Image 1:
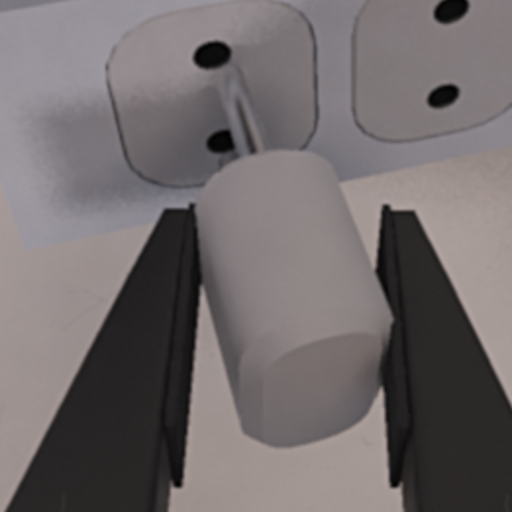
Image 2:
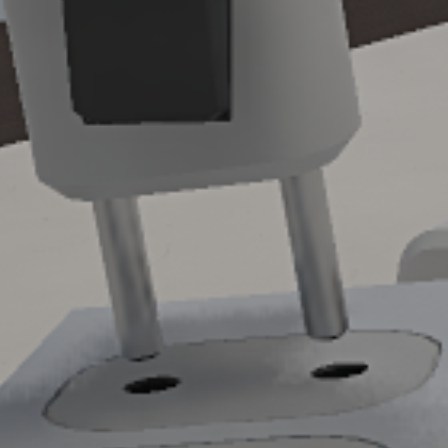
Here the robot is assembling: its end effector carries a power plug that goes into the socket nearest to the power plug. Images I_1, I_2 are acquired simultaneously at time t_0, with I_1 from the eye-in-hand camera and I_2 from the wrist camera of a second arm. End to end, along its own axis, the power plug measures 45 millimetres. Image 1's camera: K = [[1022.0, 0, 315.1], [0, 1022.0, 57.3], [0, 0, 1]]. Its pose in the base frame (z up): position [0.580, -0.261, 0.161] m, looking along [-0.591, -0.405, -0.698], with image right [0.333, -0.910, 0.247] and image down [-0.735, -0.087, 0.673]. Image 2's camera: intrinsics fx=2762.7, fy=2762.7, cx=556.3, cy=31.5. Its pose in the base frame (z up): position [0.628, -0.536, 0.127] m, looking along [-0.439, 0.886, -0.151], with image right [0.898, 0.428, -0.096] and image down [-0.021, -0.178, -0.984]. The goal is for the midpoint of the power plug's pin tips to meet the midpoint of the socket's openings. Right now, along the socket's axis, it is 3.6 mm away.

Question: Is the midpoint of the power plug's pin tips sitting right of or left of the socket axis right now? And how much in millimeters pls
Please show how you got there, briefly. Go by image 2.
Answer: Tip at (235, 345), socket at (245, 377)
Gap along the axis ≈ 3.6 mm
Pushed straight in, it lands at (239, 381)
Its miss has a component of 6.0 px left
Scale that way ≈ 10.14 px/mm
Offset = 6.0 / 10.14 = 0.6 mm
Answer: 0.6 mm left
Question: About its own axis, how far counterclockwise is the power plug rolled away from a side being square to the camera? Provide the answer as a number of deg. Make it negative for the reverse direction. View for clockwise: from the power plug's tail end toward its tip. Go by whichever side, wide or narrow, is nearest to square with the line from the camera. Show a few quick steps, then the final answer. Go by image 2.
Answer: Across its tip, its midline runs from (123, 357) to (349, 333)
Square to the camera, that would run from (119, 368) to (351, 323)
So it's rolled about 16° clockwise
Answer: -16
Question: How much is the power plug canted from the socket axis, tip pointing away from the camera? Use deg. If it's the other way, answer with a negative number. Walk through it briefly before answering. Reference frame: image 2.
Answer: Tip at (235, 345)
20 mm back along its center line: (200, 151)
If it were straight, that would be at (212, 148)
The difference has a component of 1.4 px toward the camera
At about 1.84 px/mm, that's 1.4 / 1.84 = 0.8 mm
Its tail end leans asin(0.8 / 20) = 2° that way, so its tip points away from the camera
Answer: 2
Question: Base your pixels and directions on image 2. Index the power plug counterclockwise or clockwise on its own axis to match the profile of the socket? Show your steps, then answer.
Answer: Across its tip, its midline runs from (123, 357) to (349, 333)
Matched to the socket, that would run from (122, 360) to (350, 331)
So it's rolled about 3° clockwise
Answer: counterclockwise
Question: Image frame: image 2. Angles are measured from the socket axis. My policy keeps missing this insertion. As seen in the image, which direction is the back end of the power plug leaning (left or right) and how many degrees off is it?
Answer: Left, 3 degrees
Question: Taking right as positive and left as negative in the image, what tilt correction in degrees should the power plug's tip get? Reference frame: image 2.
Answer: -3°
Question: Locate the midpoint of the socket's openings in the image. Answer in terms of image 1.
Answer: (218, 100)
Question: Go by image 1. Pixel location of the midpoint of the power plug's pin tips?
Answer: (229, 117)
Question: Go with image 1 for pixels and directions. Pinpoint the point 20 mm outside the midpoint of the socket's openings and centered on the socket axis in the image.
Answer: (244, 202)
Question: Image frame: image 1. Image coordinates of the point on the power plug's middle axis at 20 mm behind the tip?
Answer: (264, 225)
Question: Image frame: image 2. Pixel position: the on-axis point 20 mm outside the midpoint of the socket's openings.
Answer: (222, 181)
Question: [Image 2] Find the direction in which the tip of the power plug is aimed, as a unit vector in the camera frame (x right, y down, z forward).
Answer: [0.15, 0.97, 0.20]
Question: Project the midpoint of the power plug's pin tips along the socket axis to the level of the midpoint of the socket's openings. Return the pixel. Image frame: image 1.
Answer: (225, 100)
